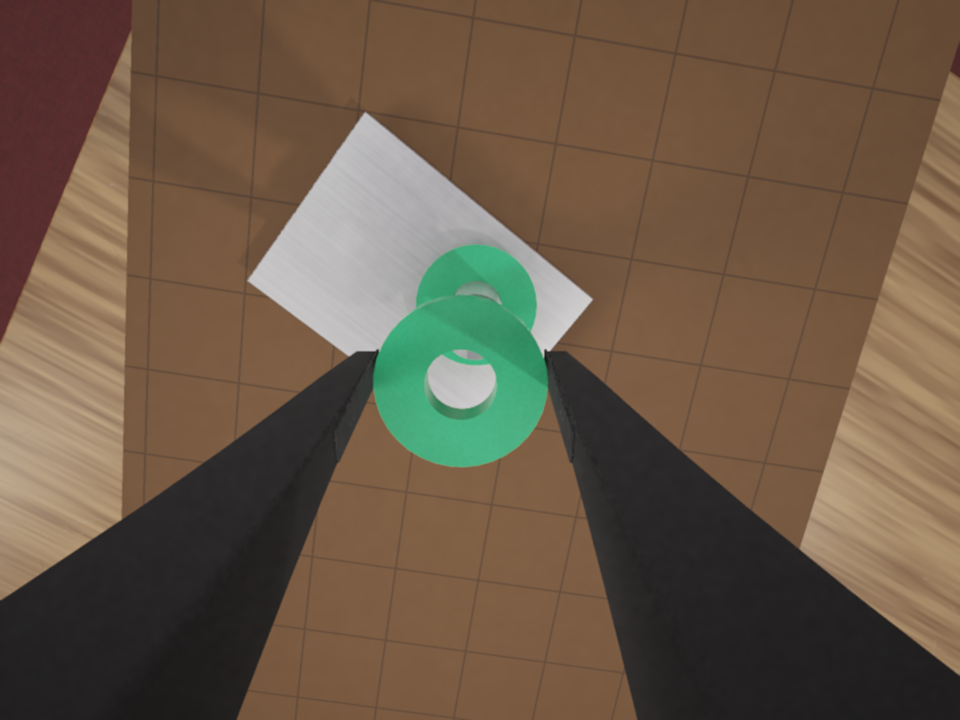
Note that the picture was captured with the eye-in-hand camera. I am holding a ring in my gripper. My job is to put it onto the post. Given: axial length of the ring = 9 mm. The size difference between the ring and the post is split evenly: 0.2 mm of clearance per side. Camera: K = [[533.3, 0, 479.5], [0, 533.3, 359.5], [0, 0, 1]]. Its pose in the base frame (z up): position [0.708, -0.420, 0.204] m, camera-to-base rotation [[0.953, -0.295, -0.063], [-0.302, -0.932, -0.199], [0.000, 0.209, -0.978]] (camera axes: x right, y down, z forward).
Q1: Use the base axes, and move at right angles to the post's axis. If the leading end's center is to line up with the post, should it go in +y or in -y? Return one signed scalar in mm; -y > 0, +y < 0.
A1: -11
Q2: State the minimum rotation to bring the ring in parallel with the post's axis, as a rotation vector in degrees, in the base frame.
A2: [0, 0, 0]
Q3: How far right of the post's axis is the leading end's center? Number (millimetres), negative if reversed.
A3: -3
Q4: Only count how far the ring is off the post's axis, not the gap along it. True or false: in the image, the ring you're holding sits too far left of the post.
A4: True
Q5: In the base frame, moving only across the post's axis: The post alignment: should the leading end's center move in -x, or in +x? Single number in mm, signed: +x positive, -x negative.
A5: 7
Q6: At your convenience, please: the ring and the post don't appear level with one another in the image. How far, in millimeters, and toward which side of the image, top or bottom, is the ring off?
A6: Toward the bottom, 12 mm
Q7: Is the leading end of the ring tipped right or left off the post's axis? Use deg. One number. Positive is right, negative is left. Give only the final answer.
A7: 0
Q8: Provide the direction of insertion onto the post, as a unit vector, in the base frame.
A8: [0.00, 0.00, -1.00]
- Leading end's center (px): (461, 376)
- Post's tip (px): (475, 327)
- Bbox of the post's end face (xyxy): [442, 294, 508, 359]
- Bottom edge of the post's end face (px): (475, 359)
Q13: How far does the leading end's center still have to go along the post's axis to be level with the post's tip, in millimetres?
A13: Unclear from nearly end-on: roughly 0 to 15 mm. A side view would settle it.
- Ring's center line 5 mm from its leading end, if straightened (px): (461, 380)
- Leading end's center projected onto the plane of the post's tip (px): (462, 374)
